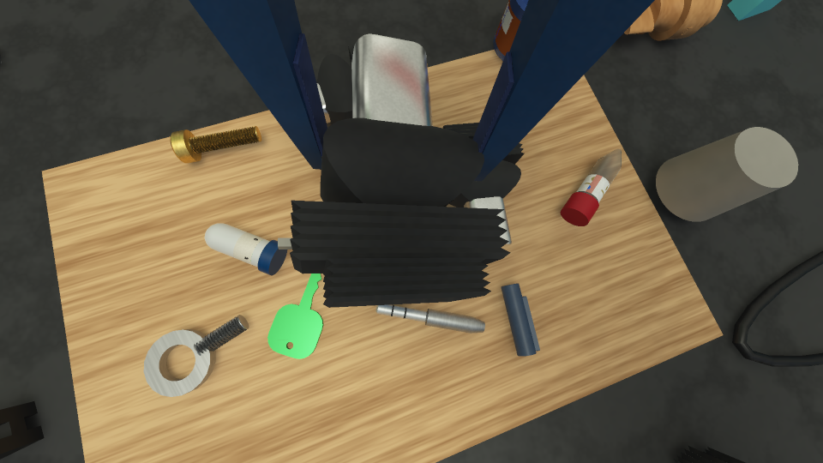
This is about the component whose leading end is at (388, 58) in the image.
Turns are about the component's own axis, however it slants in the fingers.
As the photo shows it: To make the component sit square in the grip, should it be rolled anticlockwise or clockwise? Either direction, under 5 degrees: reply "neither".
Anticlockwise

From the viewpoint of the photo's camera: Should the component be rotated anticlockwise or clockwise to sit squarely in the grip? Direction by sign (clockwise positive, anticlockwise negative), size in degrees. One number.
-13

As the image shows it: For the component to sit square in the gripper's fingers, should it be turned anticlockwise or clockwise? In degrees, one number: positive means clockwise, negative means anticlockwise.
-13

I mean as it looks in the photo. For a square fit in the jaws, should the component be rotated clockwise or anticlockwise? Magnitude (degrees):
13 degrees anticlockwise
